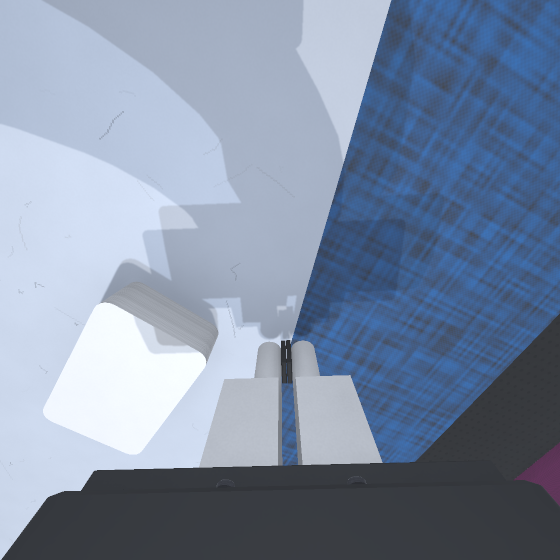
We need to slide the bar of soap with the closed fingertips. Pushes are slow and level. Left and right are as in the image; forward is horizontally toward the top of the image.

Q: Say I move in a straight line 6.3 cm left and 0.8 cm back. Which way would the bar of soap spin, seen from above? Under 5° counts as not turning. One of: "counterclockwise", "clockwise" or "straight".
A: counterclockwise

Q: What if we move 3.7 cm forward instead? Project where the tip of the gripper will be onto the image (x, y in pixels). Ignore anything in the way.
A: (286, 287)

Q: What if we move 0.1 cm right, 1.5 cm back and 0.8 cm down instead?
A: (287, 362)
